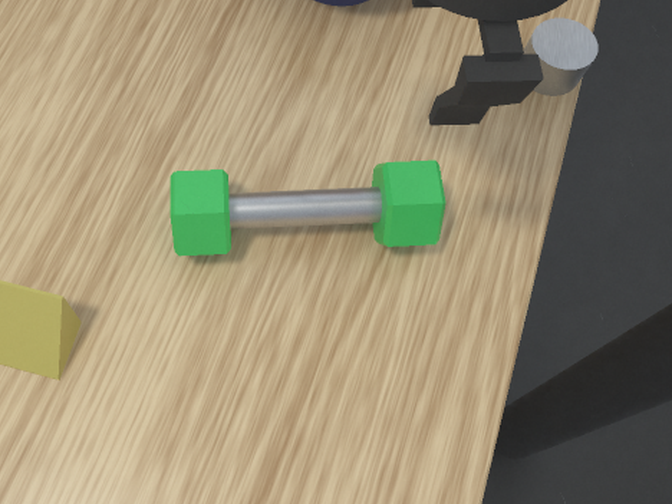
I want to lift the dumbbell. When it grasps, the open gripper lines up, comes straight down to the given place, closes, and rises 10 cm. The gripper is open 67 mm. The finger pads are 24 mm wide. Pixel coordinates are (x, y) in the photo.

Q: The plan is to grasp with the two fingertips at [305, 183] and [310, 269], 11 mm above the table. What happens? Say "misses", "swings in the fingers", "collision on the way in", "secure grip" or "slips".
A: secure grip
